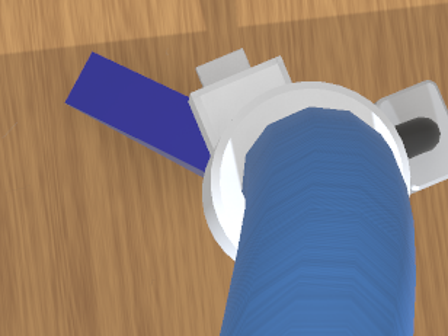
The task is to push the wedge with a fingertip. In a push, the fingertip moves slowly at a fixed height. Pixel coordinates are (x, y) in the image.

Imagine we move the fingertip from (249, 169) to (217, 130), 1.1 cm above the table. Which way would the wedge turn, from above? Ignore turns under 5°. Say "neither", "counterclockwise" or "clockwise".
counterclockwise
